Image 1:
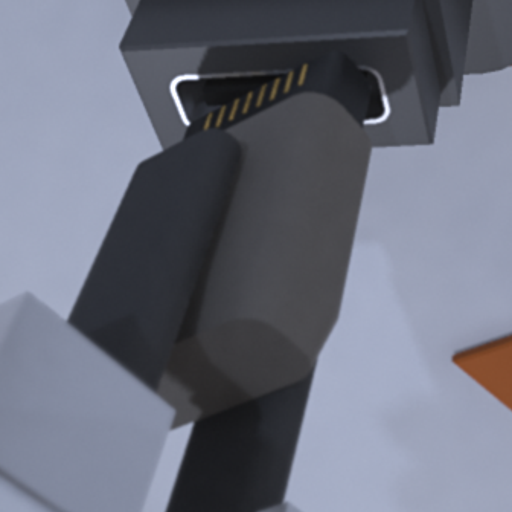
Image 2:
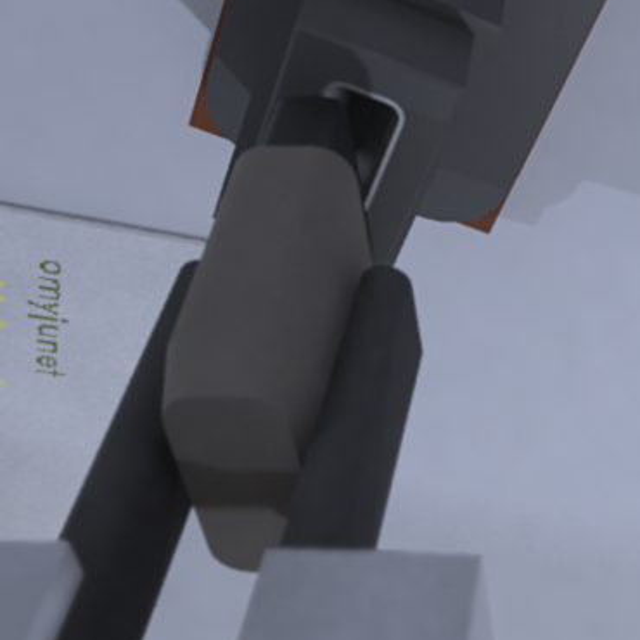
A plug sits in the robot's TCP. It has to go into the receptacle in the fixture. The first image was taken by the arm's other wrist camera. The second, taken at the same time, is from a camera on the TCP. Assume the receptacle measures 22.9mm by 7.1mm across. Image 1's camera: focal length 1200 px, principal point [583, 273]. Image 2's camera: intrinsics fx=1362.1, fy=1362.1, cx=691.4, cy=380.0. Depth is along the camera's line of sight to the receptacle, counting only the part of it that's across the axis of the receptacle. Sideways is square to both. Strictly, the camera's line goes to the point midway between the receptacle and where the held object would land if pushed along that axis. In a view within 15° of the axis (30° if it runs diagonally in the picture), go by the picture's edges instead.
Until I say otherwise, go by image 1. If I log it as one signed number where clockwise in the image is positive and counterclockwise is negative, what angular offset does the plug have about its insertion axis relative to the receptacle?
-25°
